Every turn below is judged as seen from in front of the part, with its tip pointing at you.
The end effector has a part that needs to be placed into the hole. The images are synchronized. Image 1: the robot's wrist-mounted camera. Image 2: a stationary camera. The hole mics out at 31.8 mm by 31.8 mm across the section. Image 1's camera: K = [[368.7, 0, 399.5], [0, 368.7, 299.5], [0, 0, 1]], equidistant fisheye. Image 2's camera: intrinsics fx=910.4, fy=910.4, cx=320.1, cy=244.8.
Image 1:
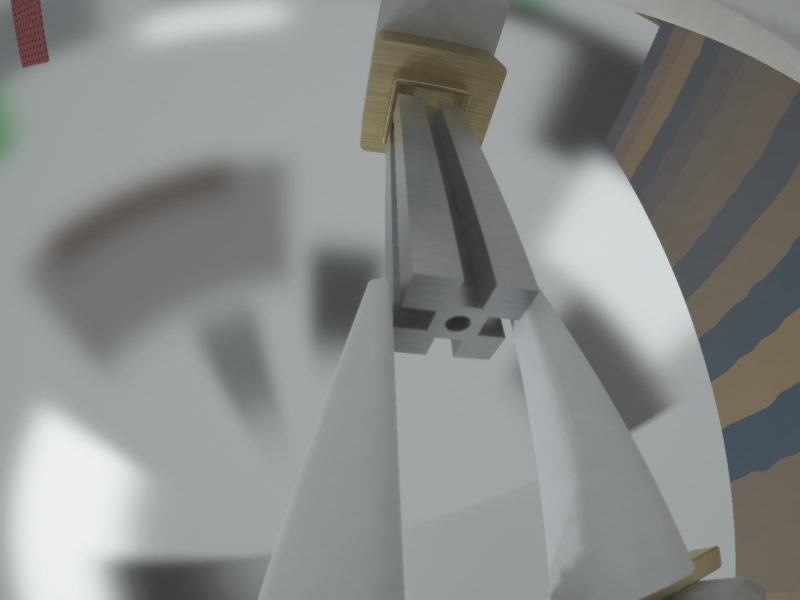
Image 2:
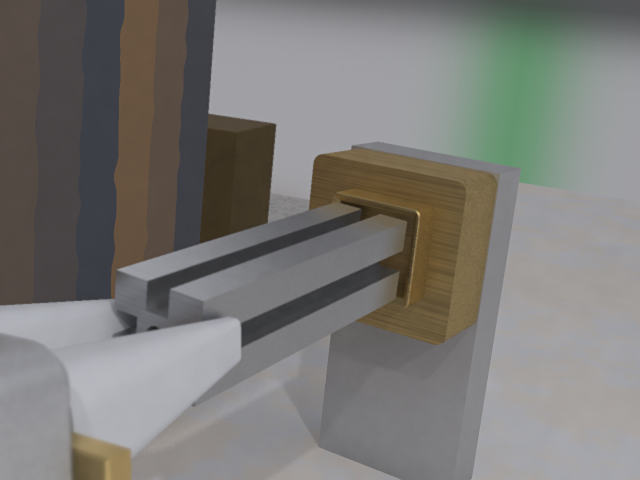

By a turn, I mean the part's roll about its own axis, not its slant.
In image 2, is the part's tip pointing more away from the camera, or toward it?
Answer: away
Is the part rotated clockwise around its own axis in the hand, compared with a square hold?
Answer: no
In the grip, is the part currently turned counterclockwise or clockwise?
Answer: counterclockwise
